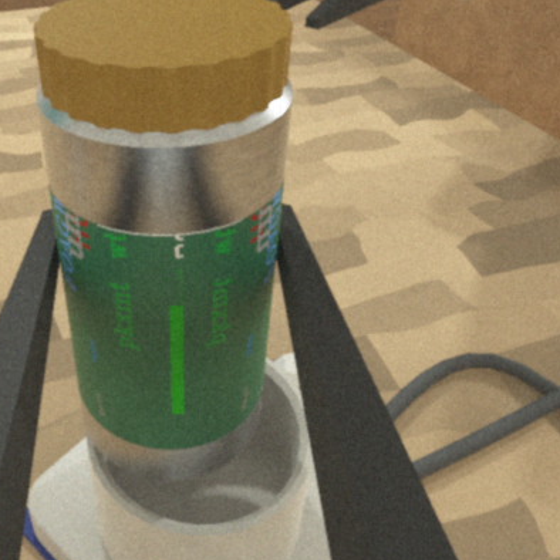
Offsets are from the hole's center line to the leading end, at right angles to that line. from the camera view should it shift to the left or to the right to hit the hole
to the right
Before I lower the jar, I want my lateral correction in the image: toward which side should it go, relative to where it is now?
The right.
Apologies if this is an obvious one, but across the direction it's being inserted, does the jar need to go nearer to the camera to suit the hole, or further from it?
nearer
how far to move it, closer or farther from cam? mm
closer, 5.6 mm
